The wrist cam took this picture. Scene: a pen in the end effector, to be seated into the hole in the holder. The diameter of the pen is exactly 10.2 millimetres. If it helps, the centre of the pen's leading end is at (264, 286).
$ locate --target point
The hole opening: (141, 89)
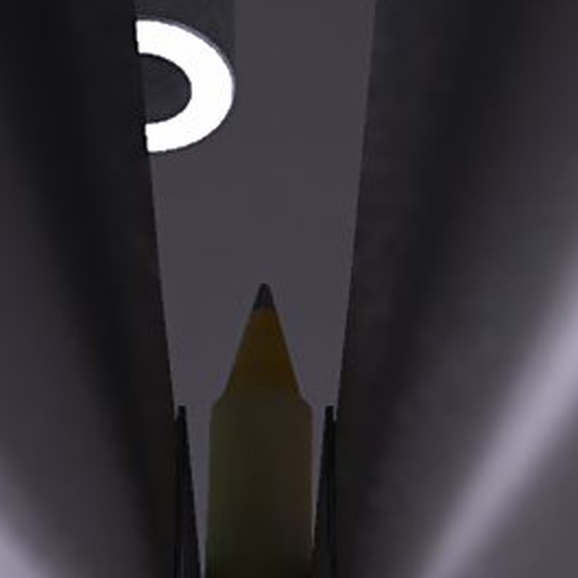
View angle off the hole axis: 49 degrees
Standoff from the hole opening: 25 mm
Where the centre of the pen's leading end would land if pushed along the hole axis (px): (264, 82)
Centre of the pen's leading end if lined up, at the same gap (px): (135, 292)
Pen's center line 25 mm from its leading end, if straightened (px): (264, 508)

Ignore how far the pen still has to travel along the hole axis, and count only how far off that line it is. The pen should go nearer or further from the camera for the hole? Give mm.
Further, 2 mm.

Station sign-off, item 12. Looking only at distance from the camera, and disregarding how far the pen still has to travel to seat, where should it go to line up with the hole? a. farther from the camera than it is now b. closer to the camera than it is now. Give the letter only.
a

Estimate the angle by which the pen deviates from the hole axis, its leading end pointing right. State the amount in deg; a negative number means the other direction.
1

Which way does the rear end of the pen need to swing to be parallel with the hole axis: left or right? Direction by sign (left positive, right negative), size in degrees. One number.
-1
